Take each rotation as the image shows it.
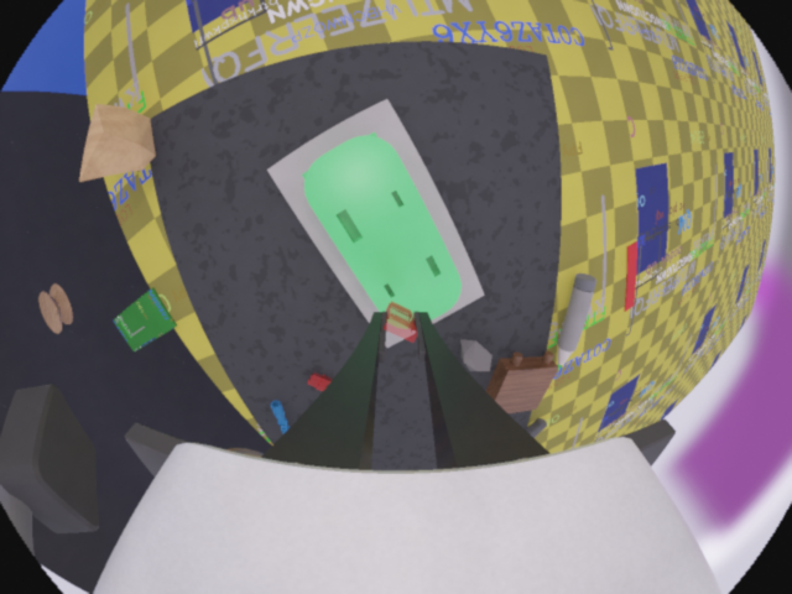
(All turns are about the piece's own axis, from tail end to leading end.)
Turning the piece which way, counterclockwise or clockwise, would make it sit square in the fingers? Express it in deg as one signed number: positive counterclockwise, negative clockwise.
26
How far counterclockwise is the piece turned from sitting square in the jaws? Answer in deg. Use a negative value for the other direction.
-26
